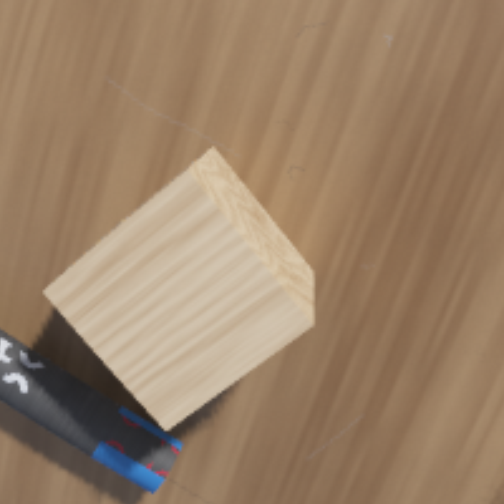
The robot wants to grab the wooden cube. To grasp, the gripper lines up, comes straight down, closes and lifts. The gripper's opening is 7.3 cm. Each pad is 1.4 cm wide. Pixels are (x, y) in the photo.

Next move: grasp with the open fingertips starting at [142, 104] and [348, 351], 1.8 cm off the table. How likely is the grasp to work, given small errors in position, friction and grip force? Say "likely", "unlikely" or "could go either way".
likely
